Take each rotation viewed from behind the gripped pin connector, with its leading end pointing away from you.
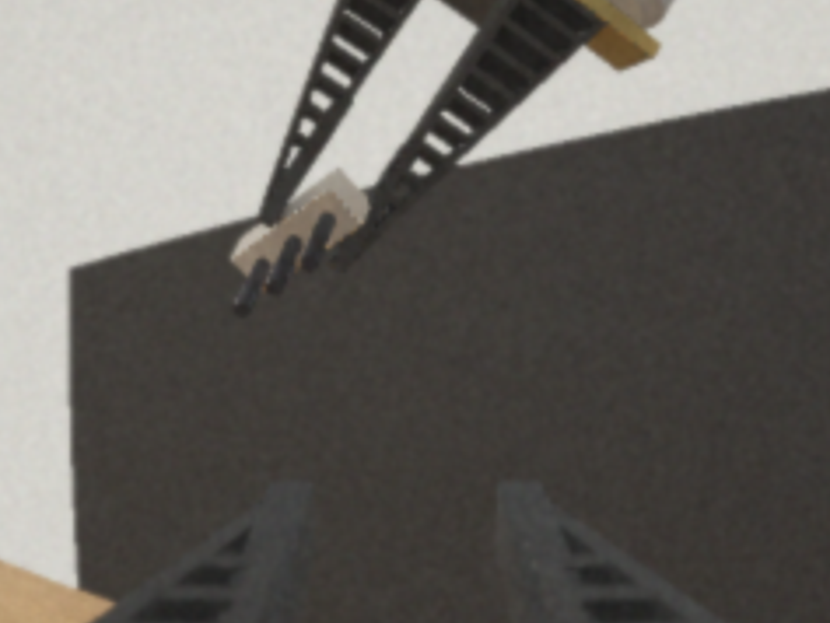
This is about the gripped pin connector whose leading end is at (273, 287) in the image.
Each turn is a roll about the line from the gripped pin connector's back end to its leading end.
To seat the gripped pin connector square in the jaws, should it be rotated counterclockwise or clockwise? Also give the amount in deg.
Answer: clockwise, 15.5°
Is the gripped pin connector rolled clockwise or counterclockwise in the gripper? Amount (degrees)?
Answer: counterclockwise, 15.5°
